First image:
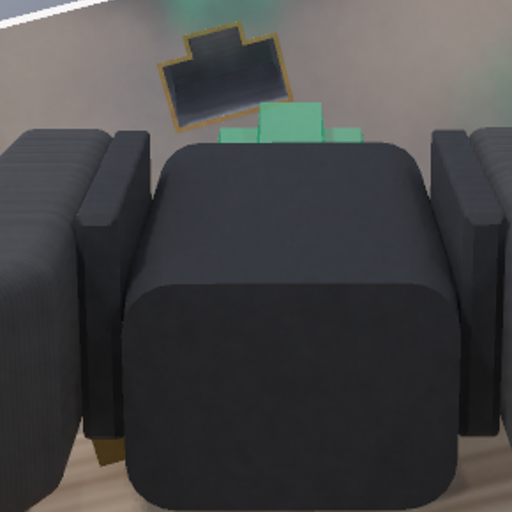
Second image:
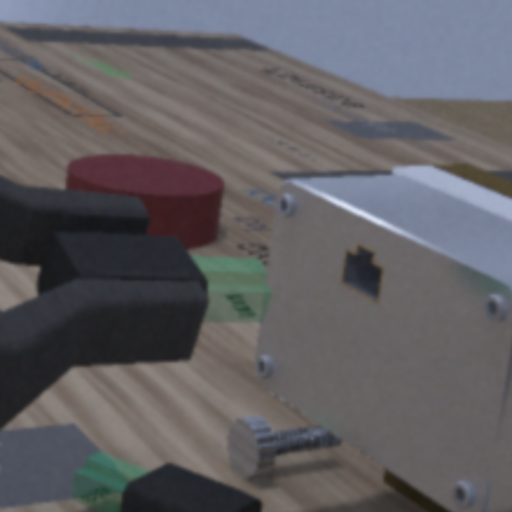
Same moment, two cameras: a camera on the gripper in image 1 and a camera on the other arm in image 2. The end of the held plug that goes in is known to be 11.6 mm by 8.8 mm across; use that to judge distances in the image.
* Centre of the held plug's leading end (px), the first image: (290, 165)
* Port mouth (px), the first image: (226, 82)
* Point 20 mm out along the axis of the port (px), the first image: (242, 147)
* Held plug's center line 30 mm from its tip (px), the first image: (291, 323)
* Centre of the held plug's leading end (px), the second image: (255, 290)
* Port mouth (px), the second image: (362, 275)
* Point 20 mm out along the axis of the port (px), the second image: (280, 283)
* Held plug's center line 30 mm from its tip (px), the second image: (107, 286)
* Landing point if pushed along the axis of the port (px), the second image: (373, 280)
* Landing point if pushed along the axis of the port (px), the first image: (258, 71)
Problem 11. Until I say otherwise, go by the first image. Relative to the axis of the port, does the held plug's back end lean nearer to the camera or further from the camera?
Nearer
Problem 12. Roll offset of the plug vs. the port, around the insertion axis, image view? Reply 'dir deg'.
cw 14
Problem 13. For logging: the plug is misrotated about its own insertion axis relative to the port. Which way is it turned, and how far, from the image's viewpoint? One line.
clockwise 14 degrees
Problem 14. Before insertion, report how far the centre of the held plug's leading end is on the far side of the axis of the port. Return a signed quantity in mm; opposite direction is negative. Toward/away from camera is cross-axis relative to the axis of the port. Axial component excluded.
-0.1
